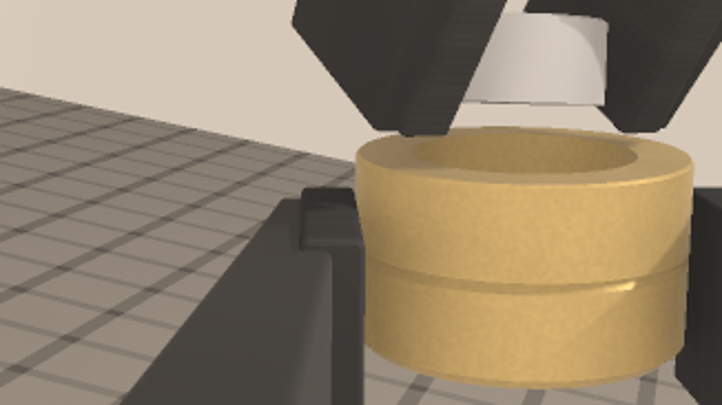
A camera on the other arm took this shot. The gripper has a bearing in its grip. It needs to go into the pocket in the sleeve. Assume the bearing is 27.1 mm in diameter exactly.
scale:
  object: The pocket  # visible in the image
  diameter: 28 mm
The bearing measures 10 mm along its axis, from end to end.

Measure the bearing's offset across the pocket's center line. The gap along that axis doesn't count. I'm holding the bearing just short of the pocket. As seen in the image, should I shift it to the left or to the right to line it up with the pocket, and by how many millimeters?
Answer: To the right, 4 mm
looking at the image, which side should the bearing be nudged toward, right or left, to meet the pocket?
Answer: right
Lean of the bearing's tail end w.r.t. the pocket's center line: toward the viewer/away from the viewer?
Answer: away
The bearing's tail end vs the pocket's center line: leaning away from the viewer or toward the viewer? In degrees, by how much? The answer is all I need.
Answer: away, 9°
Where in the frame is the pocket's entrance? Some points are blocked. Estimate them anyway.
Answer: (522, 152)
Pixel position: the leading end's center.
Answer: (493, 102)
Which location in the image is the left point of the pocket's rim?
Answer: (409, 149)
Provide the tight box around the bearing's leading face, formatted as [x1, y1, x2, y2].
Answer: [384, 99, 603, 105]
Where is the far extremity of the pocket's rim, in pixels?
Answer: (521, 134)
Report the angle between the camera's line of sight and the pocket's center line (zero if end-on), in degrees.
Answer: 80°
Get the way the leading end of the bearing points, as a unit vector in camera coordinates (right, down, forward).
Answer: [-0.03, 1.00, 0.06]
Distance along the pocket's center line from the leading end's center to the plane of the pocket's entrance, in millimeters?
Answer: 6 mm
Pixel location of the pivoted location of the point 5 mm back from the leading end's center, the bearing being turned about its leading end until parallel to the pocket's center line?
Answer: (494, 62)
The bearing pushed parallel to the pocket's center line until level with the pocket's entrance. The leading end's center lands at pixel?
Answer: (491, 150)
